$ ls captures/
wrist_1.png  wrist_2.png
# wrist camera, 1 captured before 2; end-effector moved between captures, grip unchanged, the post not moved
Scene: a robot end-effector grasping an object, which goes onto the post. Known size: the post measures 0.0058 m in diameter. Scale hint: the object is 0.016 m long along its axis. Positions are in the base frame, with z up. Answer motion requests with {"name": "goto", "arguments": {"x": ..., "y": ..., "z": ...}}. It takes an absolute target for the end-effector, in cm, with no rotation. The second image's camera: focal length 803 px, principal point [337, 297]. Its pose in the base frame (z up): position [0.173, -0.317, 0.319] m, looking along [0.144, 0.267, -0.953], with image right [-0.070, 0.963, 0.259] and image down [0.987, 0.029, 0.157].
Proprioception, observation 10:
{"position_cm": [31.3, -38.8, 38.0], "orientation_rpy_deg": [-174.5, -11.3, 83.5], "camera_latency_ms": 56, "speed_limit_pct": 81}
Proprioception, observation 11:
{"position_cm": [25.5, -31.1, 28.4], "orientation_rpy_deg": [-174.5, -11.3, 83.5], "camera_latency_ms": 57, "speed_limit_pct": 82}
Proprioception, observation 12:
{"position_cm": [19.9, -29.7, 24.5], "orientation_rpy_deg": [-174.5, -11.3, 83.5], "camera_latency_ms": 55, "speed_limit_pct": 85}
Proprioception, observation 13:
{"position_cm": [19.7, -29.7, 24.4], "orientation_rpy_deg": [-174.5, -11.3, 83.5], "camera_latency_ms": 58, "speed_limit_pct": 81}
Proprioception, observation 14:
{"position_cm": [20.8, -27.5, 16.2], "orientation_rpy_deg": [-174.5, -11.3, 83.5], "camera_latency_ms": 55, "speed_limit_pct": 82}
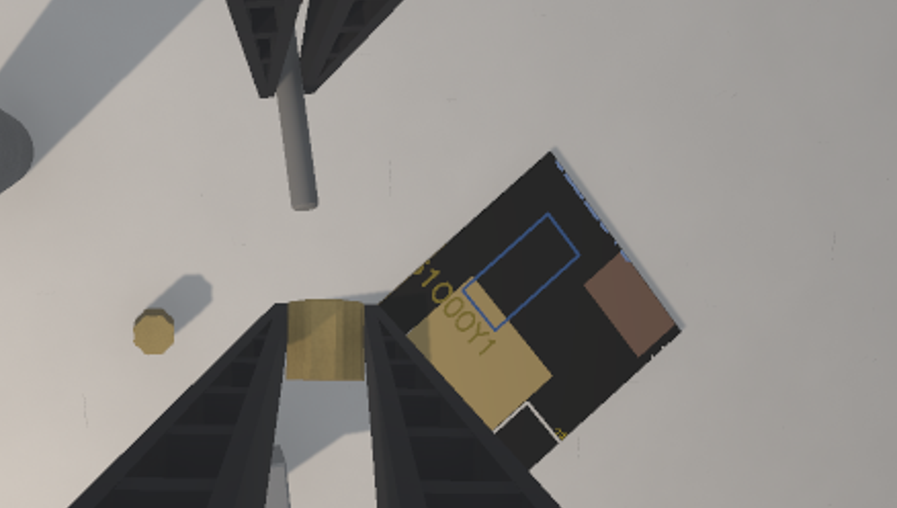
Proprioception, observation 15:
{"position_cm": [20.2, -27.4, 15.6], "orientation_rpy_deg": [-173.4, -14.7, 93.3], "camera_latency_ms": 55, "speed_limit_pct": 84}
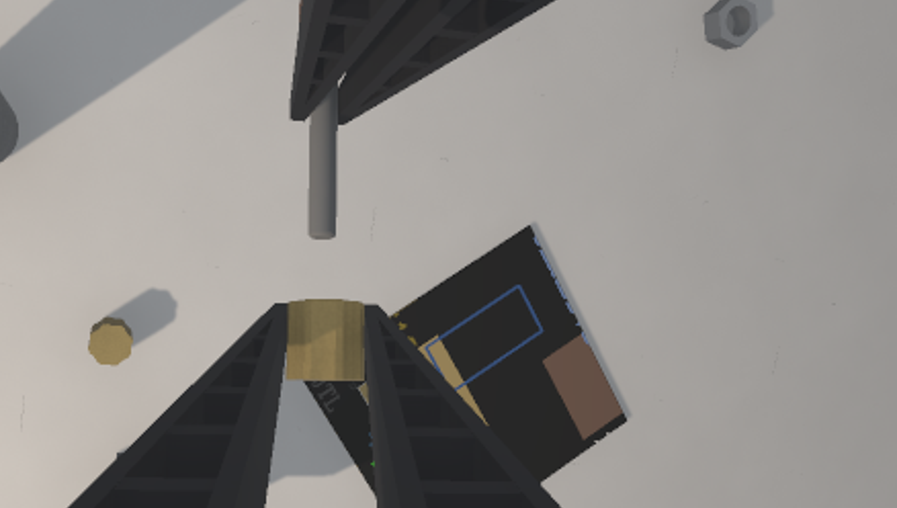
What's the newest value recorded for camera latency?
55 ms
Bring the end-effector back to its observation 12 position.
{"name": "goto", "arguments": {"x": 19.9, "y": -29.7, "z": 24.5}}
